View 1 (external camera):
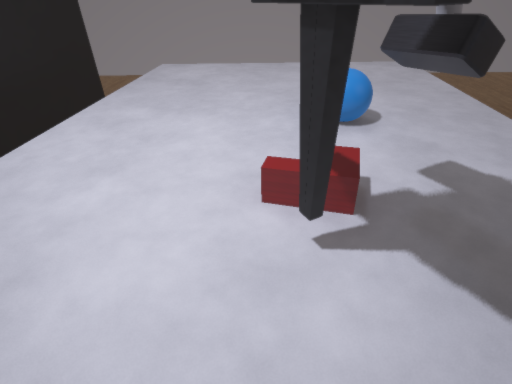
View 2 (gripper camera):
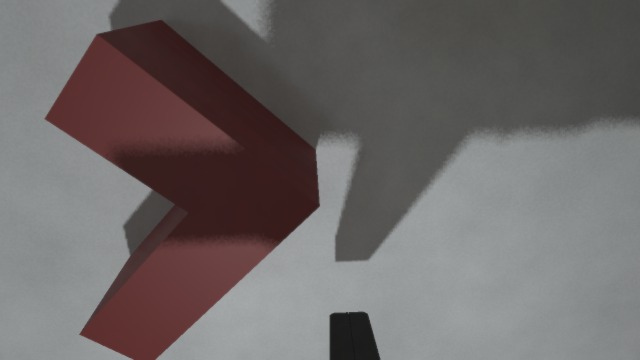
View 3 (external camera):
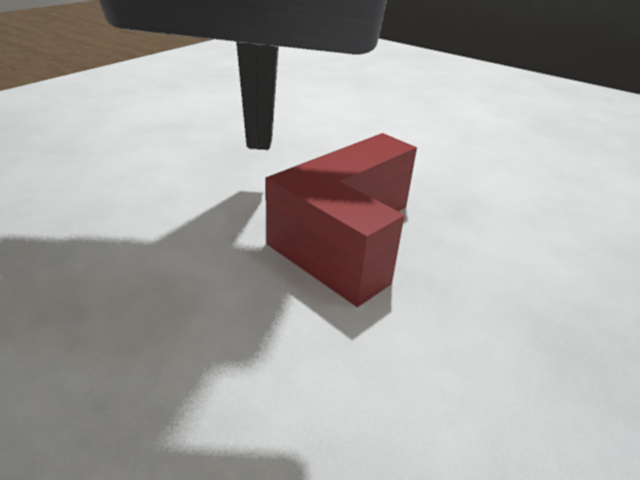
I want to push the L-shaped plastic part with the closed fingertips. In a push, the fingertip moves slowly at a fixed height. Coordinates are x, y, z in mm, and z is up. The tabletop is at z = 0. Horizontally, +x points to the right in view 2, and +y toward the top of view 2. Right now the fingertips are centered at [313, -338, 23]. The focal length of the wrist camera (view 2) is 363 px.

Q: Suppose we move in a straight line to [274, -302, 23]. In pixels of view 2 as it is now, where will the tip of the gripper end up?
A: [201, 227]

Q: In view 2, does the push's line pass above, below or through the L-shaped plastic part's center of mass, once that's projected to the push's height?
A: Through it

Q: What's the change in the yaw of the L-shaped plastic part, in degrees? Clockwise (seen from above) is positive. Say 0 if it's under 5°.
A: 0
